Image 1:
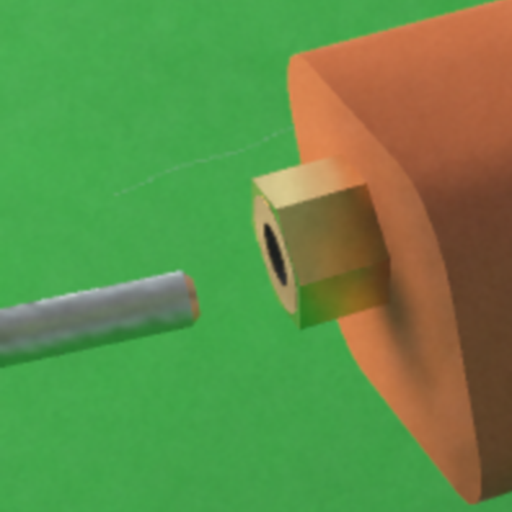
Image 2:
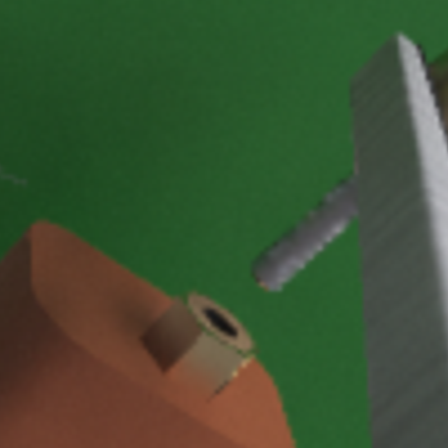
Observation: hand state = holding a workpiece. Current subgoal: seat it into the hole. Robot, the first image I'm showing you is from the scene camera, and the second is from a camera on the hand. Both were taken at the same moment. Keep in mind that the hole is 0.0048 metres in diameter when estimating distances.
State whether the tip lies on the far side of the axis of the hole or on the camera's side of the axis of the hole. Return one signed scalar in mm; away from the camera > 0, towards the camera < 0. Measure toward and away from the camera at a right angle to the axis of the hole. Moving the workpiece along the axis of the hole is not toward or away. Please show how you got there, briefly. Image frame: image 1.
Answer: Image 1: tip at [195, 297], hole at [275, 254]
Image 2: tip at [259, 279], hole at [220, 322]
Let g be the gap along the axis, d the offset away from image 1's camera, and s the offset downward in image 1
s ≈ 1.3 mm
In image 1 it looks 6.0 mm out along the axis: 0.98 g + 0.19 d = 6.0
In image 2 it looks 0.0 mm across the axis (right is positive): 0.61 d - 0.79 s = 0.0
Solving: g = 5.8 mm, d = 1.7 mm
Answer: 1.7
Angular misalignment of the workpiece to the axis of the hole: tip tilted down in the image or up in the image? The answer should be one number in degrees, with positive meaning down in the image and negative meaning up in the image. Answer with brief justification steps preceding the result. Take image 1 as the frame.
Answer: Tip at [195, 297]
10 mm back along its center line: [47, 328]
If it were straight, that would be at [50, 339]
The difference has a component of 11.7 px up in the image
At about 14.53 px/mm, that's 11.7 / 14.53 = 0.8 mm
Its tail end leans asin(0.8 / 10) = 5° that way, so its tip points down in the image
Answer: 5
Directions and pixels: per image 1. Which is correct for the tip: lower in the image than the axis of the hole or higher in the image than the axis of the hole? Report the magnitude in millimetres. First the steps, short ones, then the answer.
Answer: Tip at [195, 297], hole at [275, 254]
Gap along the axis ≈ 5.8 mm
Pushed straight in, it lands at [276, 273]
Its miss has a component of 18.0 px down in the image
Scale that way ≈ 14.17 px/mm
Offset = 18.0 / 14.17 = 1.3 mm
Answer: Lower, 1.3 mm
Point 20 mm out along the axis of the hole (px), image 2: [344, 183]
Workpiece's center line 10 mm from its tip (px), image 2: [329, 217]
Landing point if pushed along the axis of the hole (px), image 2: [224, 318]
